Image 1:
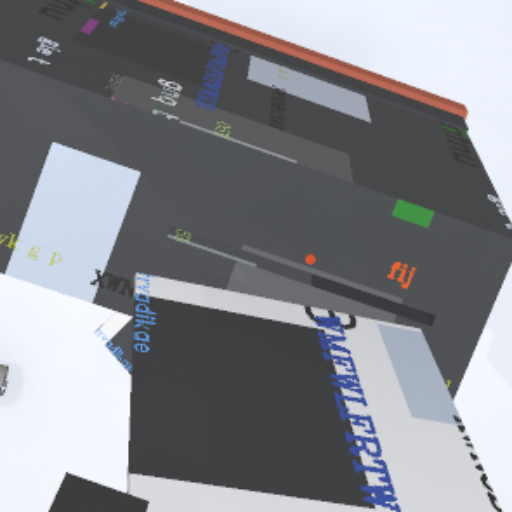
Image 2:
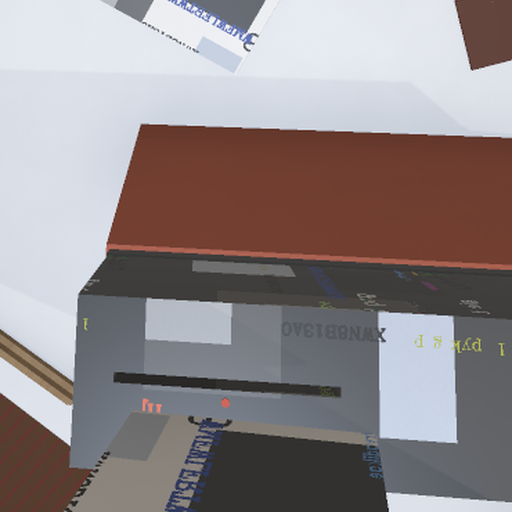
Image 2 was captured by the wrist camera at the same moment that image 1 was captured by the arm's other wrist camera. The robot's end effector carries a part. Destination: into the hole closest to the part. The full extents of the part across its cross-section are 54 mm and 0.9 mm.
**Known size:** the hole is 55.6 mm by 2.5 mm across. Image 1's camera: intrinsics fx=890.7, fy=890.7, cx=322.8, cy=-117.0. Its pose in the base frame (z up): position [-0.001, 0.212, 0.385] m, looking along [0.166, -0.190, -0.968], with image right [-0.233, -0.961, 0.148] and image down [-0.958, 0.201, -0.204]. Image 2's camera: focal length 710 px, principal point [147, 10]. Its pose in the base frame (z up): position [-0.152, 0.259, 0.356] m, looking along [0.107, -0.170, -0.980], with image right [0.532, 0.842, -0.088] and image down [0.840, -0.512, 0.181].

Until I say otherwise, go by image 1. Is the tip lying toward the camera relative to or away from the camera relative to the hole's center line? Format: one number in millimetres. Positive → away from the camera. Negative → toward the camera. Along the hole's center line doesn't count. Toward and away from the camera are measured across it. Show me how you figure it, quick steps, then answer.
Image 1: tip at [282, 303], hole at [303, 276]
Image 2: tip at [249, 423], hole at [225, 384]
Let g be the gap along the axis, d the offset away from image 1's camera, and s the offset to the right in image 1
s ≈ -3.8 mm
In image 1 it looks 4.2 mm out along the axis: 0.51 g + 0.86 d + 0.02 s = 4.2
In image 2 it looks 7.9 mm out along the axis: 0.32 g - 0.92 d + 0.24 s = 7.9
Solving: g = 15.5 mm, d = -4.2 mm
Answer: -4.2

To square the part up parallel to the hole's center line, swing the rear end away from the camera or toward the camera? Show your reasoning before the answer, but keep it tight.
If it were straight, the part would be seen about 32° from end-on
It's seen about 36° from end-on
Its rear end leans 36 - 32 = 4° away from the camera, so its tip points toward the camera
Answer: Toward

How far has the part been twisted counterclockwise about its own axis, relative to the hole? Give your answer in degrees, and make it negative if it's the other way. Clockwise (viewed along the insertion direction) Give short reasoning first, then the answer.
Across its tip, its midline runs from [143, 275] to [412, 328]
Matched to the hole, that would run from [145, 270] to [411, 333]
So it's rolled about 2° counterclockwise
Answer: 2

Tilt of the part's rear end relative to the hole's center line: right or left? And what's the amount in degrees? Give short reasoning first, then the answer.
Tip at [282, 303]
30 mm back along its center line: [311, 430]
If it were straight, that would be at [280, 423]
The difference has a component of 31.8 px right
At about 6.87 px/mm, that's 31.8 / 6.87 = 4.6 mm
Its rear end leans asin(4.6 / 30) = 9° that way, so its tip points left
Answer: Right, 9°
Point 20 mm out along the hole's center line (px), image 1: [304, 340]
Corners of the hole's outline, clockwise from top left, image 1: [171, 225], [436, 315], [431, 326], [167, 237]
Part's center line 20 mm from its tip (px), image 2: [239, 464]
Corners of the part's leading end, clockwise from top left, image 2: [138, 410], [369, 433], [369, 437], [138, 414]
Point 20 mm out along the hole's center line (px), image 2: [228, 417]
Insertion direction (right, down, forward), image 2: [0.08, 0.16, 0.98]
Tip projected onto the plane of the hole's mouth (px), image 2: [245, 397]
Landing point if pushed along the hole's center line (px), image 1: [284, 257]
